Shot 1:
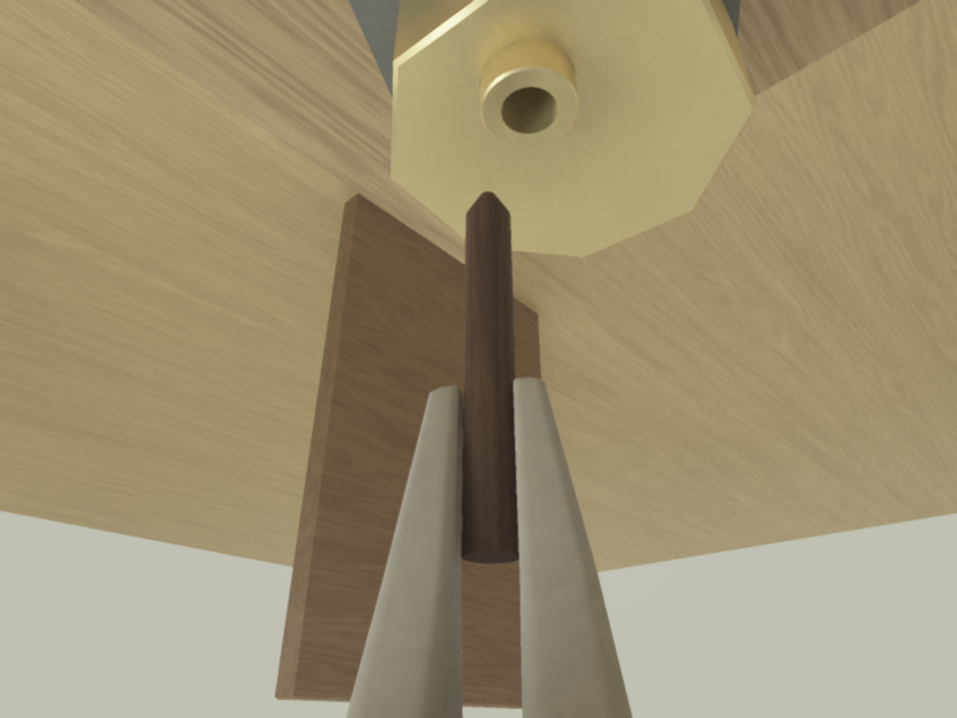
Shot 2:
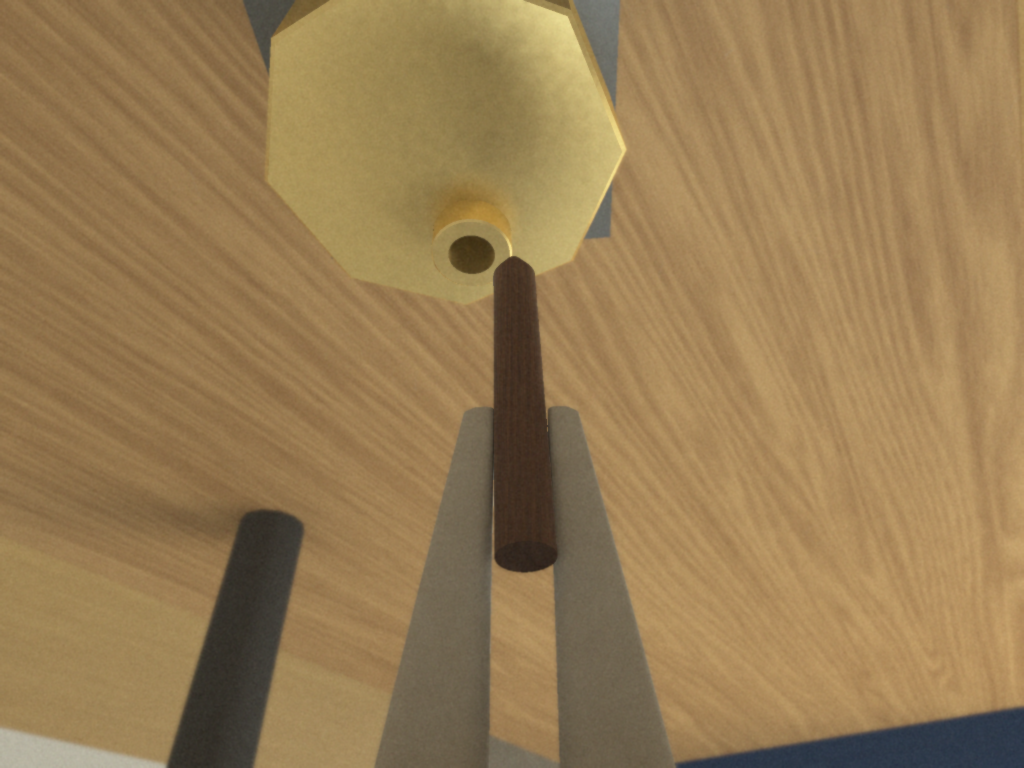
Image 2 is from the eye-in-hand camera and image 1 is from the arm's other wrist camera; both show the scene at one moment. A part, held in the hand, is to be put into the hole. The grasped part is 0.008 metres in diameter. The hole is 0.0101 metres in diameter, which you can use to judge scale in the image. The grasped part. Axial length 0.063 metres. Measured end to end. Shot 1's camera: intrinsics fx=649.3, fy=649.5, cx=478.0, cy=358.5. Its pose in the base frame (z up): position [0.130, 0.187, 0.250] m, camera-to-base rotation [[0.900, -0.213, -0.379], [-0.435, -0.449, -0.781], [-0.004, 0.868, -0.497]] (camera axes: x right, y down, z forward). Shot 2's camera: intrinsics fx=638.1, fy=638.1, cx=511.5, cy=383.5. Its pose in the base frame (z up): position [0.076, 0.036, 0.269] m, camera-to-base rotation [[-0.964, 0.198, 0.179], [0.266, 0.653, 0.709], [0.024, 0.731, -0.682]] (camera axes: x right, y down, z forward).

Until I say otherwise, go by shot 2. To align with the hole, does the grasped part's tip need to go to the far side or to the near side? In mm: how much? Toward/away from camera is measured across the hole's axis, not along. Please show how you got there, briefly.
Shot 2: tip at (513, 262), hole at (471, 255)
Shot 1: tip at (487, 197), hole at (529, 111)
Let g be the gap along the axis, d the offset away from shot 2's camera, and s the offset to the right in shot 2
s ≈ 8.5 mm
In shot 2 it looks 1.0 mm out along the axis: 0.58 g + 0.81 d - 0.04 s = 1.0
In shot 1 it looks 13.8 mm out along the axis: 0.64 g - 0.77 d + 0.04 s = 13.8
Solving: g = 12.4 mm, d = -7.2 mm
Answer: 7.2 mm to the far side
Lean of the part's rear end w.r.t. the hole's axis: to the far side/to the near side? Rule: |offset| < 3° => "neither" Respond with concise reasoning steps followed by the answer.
If it were straight, the part would be seen about 36° from end-on
It's seen about 35° from end-on
Its rear end leans 36 - 35 = 1° to the near side, so its tip points to the far side
Answer: neither
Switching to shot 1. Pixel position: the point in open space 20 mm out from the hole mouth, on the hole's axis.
(533, 194)
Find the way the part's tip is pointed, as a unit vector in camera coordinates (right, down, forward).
[0.00, -0.88, 0.48]
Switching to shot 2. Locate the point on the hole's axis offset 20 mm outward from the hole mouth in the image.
(469, 316)
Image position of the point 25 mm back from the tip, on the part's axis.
(517, 349)
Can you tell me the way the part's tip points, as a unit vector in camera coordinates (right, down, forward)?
[-0.02, -0.72, 0.70]
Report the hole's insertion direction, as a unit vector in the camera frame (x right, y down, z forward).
[-0.02, -0.73, 0.68]
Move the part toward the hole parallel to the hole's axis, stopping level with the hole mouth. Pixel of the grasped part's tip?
(512, 226)
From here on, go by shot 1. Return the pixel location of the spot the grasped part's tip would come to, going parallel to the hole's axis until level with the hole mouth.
(487, 148)
